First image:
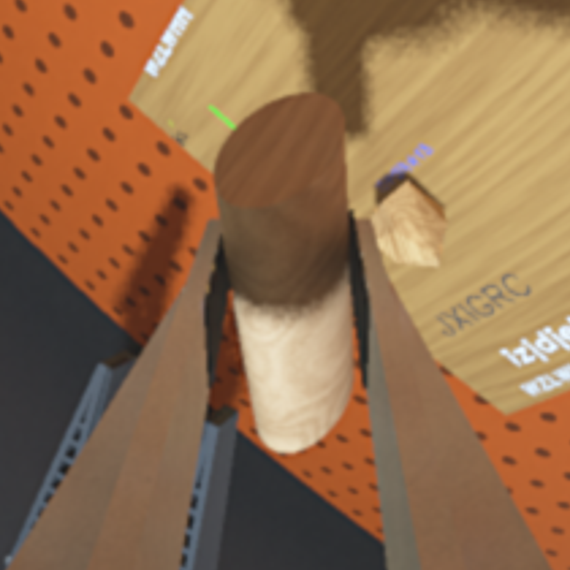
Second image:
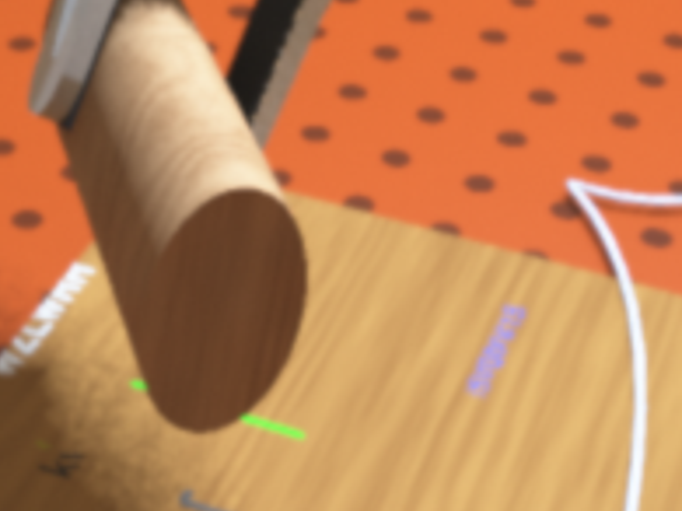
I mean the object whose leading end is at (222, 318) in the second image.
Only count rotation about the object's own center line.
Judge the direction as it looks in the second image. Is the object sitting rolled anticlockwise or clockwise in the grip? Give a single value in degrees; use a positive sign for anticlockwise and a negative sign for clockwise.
+21
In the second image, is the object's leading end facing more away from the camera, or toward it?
toward
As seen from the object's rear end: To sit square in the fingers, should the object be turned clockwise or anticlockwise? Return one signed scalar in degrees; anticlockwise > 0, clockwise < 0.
+21
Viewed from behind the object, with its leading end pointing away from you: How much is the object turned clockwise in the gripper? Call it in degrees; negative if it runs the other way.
+21
